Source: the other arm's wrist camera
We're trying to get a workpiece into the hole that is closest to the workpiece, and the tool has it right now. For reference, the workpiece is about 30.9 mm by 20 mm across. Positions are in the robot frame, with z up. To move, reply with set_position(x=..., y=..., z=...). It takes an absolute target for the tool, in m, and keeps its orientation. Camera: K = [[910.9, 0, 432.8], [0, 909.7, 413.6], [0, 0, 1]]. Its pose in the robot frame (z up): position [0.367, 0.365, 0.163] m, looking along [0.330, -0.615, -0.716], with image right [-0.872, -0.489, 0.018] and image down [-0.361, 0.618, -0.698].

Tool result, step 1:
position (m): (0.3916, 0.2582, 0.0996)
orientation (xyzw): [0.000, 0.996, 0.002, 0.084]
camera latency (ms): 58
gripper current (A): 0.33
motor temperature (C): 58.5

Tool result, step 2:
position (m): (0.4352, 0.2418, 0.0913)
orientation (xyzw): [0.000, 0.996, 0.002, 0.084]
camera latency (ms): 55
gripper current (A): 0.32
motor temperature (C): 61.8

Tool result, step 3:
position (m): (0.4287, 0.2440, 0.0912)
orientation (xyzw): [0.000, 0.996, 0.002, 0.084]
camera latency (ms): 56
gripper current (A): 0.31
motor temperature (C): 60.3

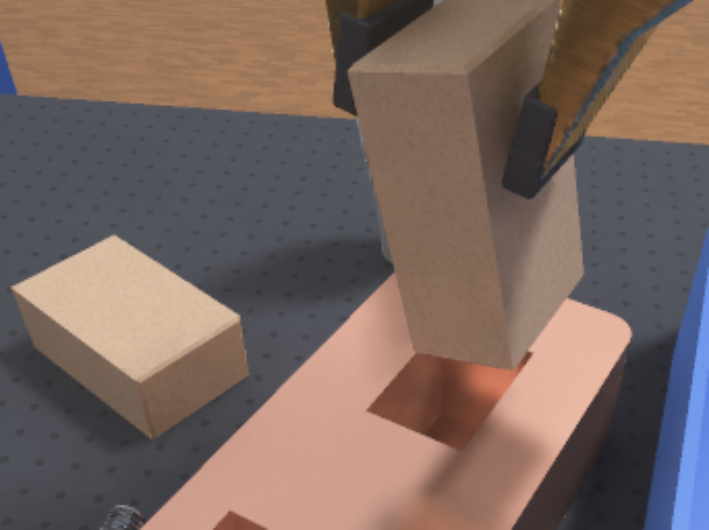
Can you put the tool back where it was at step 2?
set_position(x=0.4352, y=0.2418, z=0.0913)
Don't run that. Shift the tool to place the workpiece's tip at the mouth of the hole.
set_position(x=0.4384, y=0.2437, z=0.0695)
